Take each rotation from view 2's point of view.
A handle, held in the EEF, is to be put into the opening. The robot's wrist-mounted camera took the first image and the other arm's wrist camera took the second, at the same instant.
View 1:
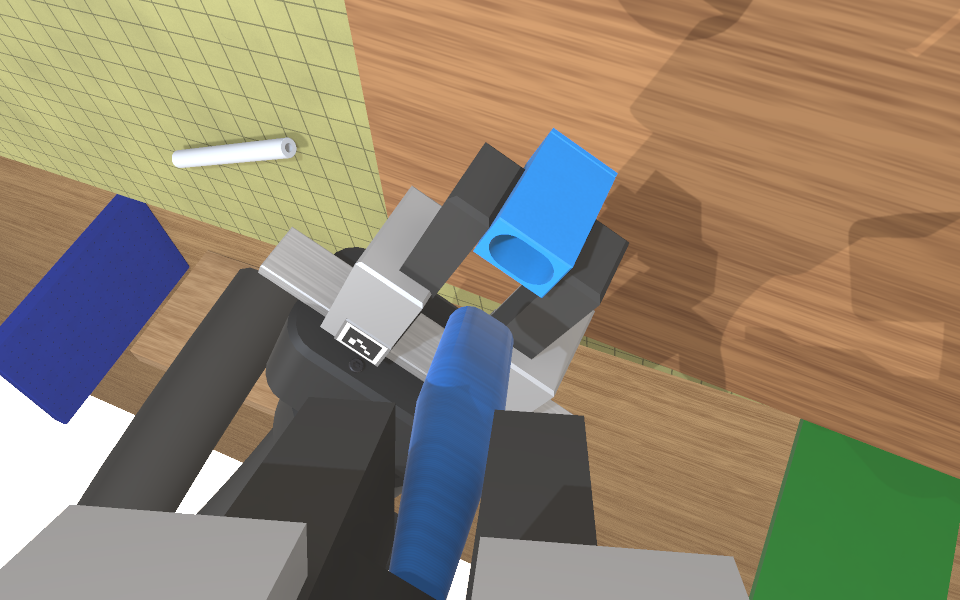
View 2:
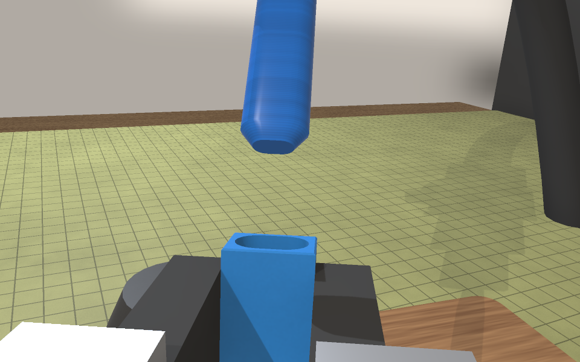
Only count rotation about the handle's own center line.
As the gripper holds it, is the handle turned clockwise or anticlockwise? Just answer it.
Anticlockwise

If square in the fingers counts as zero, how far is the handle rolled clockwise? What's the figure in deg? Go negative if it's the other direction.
-30

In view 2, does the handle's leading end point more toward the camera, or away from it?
Toward

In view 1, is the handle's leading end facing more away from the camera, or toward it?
Away
